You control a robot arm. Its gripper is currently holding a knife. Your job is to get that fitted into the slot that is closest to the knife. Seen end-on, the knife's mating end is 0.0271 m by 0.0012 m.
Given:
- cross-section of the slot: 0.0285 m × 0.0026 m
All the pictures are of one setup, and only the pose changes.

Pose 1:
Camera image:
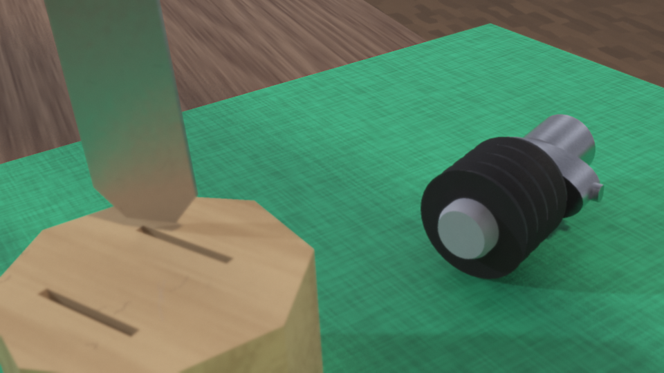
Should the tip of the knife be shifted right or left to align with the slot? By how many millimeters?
6.3 mm right
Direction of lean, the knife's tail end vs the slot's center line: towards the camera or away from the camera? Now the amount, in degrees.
0°
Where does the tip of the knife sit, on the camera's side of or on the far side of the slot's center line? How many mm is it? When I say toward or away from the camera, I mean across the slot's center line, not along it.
8.0 mm to the far side
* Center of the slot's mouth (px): x=183, y=243
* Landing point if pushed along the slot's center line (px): x=153, y=231
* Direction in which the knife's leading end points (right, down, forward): [0.09, 0.86, 0.50]
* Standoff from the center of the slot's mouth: 3.3 mm

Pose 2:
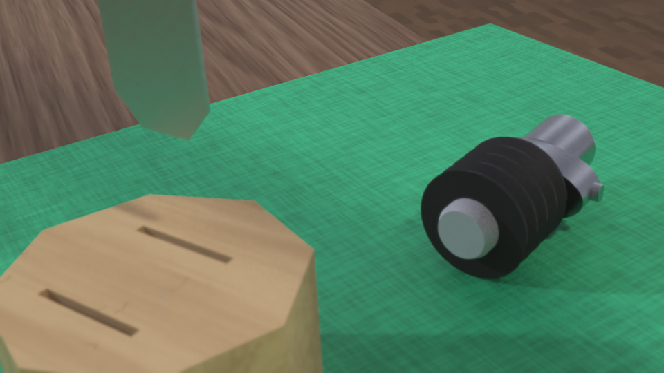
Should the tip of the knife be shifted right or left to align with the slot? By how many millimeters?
0.0 mm
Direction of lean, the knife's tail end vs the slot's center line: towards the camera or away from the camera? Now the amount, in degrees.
0°
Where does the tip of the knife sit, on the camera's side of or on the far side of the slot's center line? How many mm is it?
0.0 mm
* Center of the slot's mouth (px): x=183, y=243
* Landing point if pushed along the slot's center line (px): x=183, y=243
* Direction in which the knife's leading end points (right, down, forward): [0.05, 0.87, 0.49]
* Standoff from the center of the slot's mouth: 28.6 mm

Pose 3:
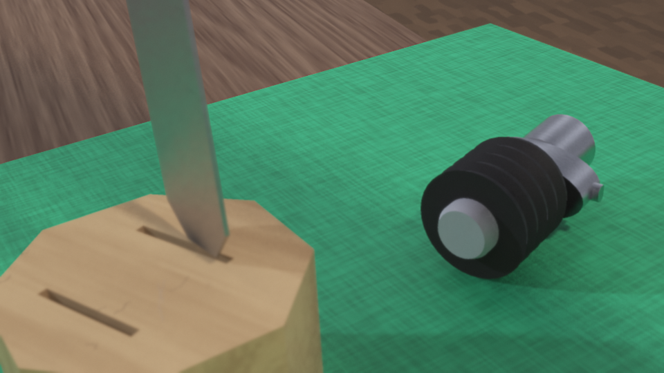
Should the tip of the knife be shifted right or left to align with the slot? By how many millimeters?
4.3 mm left
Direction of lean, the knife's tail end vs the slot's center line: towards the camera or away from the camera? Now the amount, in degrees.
5° away
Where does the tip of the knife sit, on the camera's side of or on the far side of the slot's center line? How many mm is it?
4.5 mm to the camera's side
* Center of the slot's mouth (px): x=183, y=243
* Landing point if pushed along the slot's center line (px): x=203, y=251
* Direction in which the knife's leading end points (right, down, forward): [0.11, 0.90, 0.42]
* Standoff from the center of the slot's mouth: 1.1 mm

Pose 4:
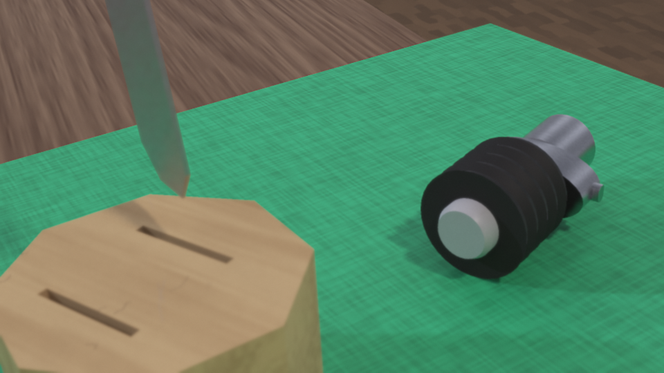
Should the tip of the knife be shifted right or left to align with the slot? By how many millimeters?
0.5 mm right
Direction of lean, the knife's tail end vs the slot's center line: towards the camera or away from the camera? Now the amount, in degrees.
4° away
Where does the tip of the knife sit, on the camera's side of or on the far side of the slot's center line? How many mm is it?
3.0 mm to the far side
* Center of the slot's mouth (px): x=183, y=243
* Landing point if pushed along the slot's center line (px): x=180, y=237
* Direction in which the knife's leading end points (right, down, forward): [0.14, 0.89, 0.44]
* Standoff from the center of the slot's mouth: 13.3 mm
